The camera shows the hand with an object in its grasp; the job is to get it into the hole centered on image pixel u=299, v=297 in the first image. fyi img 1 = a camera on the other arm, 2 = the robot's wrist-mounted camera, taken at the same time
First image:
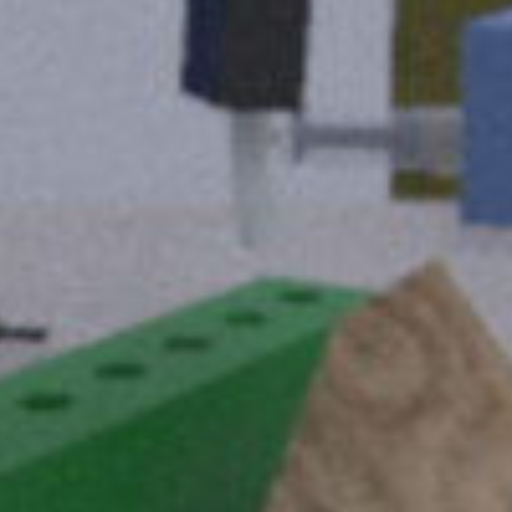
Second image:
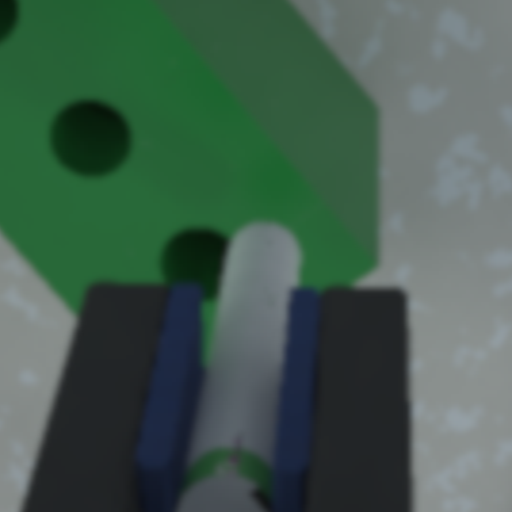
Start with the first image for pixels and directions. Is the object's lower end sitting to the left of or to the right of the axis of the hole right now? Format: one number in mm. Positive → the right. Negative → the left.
-7
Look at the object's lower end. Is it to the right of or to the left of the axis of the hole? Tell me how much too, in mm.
7 mm left
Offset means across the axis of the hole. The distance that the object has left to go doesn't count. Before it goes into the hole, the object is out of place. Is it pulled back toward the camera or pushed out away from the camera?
Pushed out
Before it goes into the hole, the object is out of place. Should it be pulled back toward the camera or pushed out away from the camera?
Pulled back
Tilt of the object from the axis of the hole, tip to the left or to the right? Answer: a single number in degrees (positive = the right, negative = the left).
5
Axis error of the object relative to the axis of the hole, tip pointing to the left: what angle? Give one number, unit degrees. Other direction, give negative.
-5
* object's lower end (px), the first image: (258, 245)
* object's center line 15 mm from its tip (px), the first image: (250, 158)
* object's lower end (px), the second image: (264, 256)
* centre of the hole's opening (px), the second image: (200, 264)
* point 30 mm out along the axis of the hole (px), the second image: (159, 446)
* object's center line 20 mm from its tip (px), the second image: (250, 355)
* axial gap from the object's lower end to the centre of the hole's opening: 8 mm
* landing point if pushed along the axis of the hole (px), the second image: (269, 218)
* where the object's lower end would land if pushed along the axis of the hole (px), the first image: (259, 290)
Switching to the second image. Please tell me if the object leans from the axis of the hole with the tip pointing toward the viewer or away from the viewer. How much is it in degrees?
5 degrees away
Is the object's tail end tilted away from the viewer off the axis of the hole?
no
